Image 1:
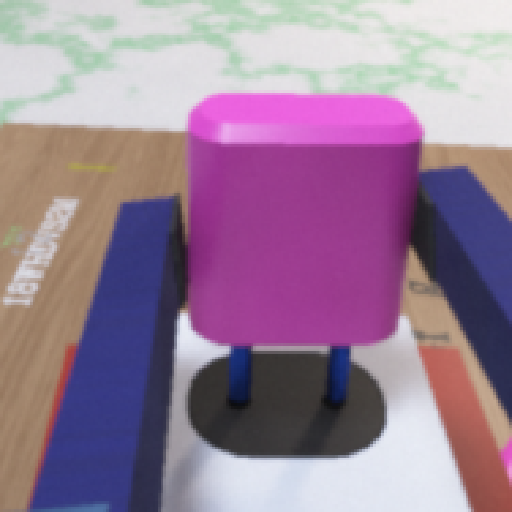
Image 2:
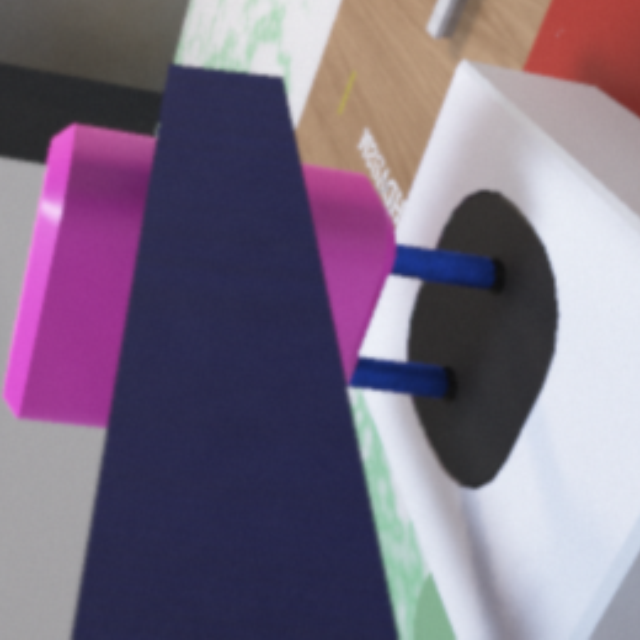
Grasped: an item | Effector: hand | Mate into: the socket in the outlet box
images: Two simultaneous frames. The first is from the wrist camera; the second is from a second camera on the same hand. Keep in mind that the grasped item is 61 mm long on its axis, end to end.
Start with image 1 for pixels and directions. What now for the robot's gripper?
It's lined up and straight, so guide it straight in.
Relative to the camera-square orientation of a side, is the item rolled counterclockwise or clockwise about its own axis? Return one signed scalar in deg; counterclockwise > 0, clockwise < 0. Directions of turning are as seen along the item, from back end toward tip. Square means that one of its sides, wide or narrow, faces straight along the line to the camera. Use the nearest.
+7
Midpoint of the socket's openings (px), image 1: (286, 400)
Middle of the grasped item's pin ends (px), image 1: (287, 396)
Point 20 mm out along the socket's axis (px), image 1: (292, 318)
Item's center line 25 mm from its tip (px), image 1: (294, 290)
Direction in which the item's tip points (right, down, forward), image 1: [-0.03, 0.88, 0.47]
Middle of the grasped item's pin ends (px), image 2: (464, 329)
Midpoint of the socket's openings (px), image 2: (471, 332)
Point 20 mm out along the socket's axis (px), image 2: (337, 312)
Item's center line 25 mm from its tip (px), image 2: (295, 306)
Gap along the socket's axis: 1.1 mm
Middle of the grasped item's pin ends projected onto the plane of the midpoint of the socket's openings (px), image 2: (471, 330)
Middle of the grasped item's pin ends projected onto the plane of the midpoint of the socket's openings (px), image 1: (287, 400)
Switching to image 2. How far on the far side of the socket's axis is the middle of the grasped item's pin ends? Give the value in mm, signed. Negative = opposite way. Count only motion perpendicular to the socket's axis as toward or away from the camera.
-0.1
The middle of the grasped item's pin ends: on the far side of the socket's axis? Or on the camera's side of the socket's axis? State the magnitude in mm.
0.1 mm to the camera's side
